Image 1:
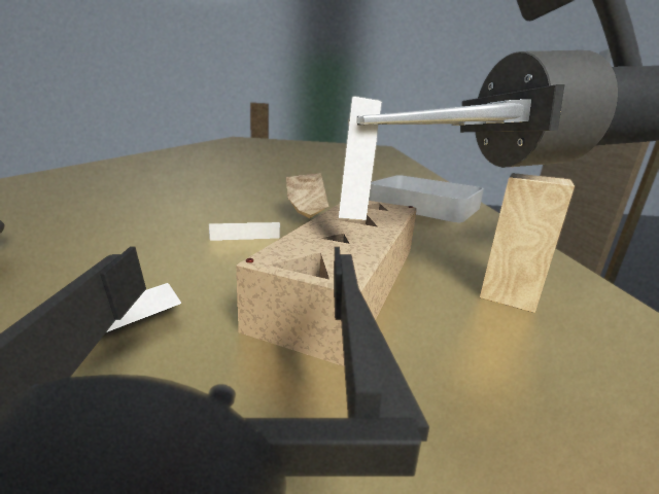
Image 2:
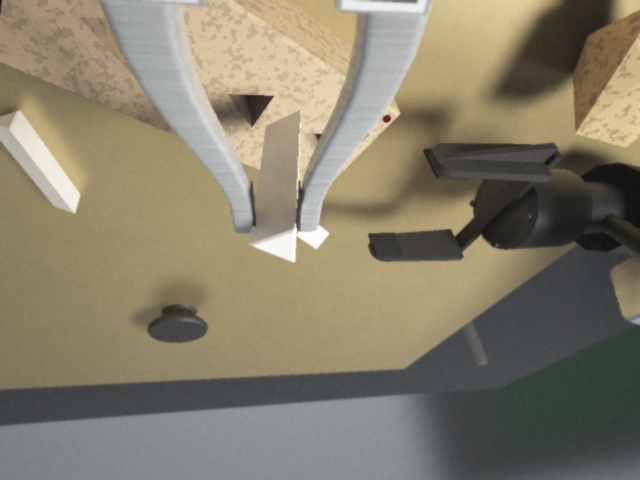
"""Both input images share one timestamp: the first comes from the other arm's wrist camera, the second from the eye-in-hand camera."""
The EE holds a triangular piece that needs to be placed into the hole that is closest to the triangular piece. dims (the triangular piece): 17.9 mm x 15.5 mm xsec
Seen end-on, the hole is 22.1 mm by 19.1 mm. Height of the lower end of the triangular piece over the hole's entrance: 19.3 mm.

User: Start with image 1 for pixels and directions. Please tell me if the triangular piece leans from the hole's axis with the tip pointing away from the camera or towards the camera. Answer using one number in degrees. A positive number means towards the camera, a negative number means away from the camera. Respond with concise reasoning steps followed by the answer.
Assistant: If it were straight, the triangular piece would be seen about 74° from end-on
It's seen about 83° from end-on
Its back end leans 83 - 74 = 9° away from the camera, so its tip points towards the camera
So: 9
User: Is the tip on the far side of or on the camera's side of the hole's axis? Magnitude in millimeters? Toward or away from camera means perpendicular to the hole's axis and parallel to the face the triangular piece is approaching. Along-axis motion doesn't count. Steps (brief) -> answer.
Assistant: Image 1: tip at [350, 218], hole at [337, 238]
Image 2: tip at [289, 125], hole at [251, 106]
Let g be the gap along the axis, d the offset away from image 1's camera, and s the offset to the right in image 1
s ≈ 7.1 mm
In image 1 it looks 13.2 mm out along the axis: 0.94 g + 0.33 d - 0.01 s = 13.2
In image 2 it looks 16.3 mm across the axis (right is positive): -0.96 d + 0.27 s = 16.3
Solving: g = 19.4 mm, d = -15.0 mm
So: camera's side, 15.0 mm
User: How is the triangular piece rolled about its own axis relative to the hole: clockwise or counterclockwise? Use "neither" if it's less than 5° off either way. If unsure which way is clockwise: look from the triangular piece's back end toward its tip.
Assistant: counterclockwise
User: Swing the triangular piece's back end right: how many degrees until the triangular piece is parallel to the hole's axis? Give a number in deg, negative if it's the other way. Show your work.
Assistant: Tip at [350, 218]
50 mm back along its center line: [359, 138]
If it were straight, that would be at [356, 137]
The difference has a component of 3.2 px right
At about 1.66 px/mm, that's 3.2 / 1.66 = 1.9 mm
Its back end leans asin(1.9 / 50) = 2° that way, so its tip points left
So: -2
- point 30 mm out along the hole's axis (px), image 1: [341, 196]
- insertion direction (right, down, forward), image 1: [-0.05, 0.94, 0.35]
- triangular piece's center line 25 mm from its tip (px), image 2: [286, 159]
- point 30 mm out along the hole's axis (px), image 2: [254, 147]
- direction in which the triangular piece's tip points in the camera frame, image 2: [-0.01, -0.76, 0.65]
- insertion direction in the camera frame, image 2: [-0.15, -0.80, 0.57]
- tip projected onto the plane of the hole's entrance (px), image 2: [284, 100]
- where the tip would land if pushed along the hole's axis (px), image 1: [347, 246]
